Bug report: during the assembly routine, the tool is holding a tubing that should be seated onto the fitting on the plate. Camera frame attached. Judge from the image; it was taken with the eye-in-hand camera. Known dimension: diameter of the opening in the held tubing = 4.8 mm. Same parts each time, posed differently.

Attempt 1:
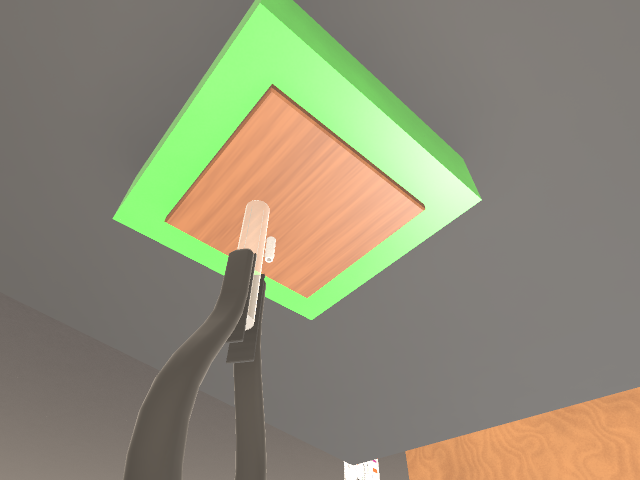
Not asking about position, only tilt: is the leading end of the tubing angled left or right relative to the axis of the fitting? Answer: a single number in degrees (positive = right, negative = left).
0

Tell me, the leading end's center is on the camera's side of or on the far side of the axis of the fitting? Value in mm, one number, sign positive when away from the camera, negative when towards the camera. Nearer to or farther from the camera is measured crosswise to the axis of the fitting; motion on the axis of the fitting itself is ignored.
-29

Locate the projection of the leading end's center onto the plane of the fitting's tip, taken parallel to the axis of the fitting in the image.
(258, 205)

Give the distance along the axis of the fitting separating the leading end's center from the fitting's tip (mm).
2

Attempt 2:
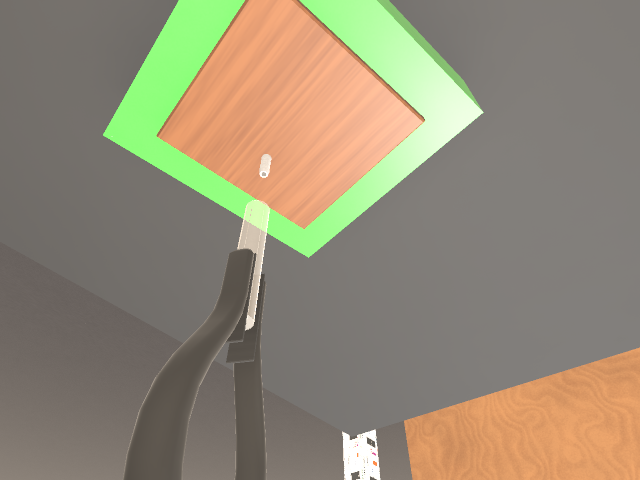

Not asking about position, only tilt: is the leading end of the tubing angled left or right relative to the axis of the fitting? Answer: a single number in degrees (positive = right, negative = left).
0

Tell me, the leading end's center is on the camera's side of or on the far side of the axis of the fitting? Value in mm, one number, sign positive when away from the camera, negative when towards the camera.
0

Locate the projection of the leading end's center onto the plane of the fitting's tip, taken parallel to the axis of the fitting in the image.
(263, 174)

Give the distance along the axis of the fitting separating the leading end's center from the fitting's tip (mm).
23

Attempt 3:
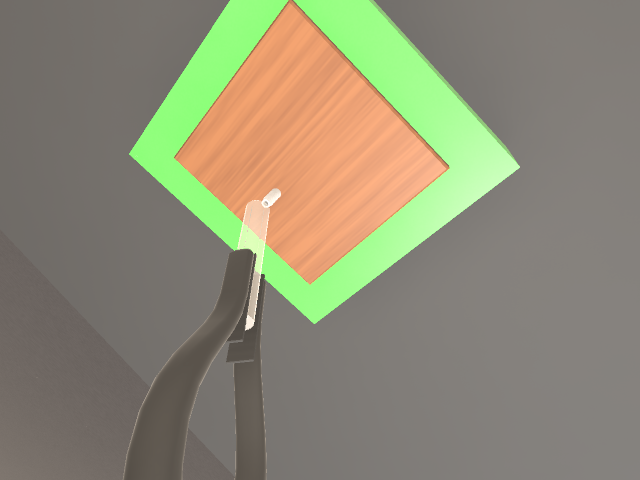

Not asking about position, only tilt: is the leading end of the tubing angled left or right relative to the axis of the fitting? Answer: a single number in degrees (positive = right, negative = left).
-13

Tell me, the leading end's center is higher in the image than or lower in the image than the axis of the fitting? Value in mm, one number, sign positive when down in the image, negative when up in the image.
0

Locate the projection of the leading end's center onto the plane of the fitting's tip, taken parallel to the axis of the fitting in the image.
(262, 203)

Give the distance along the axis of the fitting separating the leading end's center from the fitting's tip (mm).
6

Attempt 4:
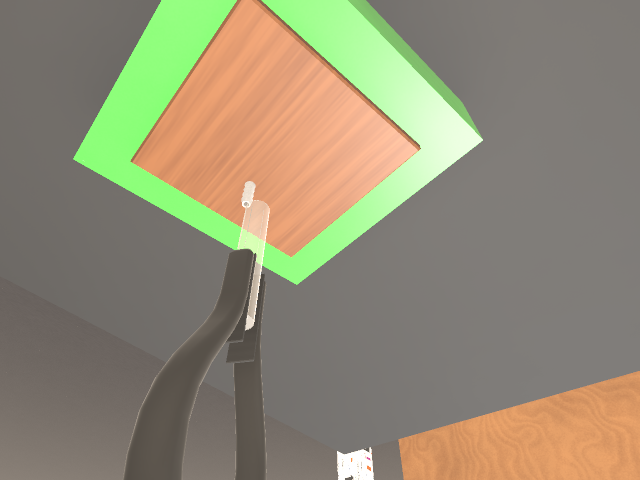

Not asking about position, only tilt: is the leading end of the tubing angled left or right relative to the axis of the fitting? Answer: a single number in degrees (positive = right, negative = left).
0

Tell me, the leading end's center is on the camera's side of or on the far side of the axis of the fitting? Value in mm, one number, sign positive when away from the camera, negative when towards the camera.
-2

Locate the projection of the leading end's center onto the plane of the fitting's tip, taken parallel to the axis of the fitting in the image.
(259, 202)

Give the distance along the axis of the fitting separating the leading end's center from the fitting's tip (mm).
4

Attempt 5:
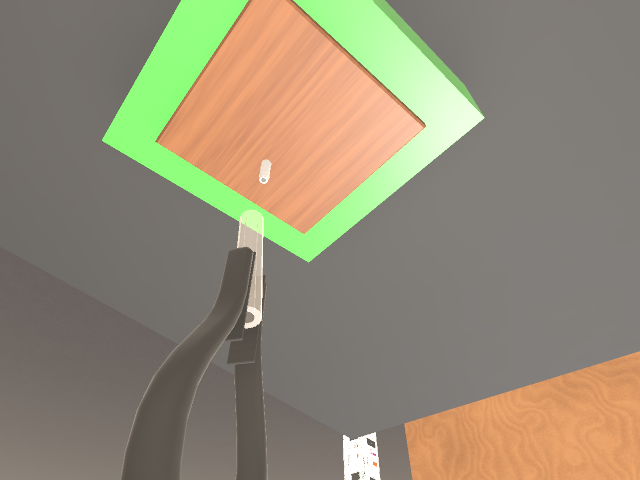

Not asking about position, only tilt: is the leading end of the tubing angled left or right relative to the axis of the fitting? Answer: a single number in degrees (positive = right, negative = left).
-4

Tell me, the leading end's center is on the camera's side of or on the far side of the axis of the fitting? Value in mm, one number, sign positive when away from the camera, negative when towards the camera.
4

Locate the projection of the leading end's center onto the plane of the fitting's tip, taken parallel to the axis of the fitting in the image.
(257, 187)

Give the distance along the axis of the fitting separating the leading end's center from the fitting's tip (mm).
21
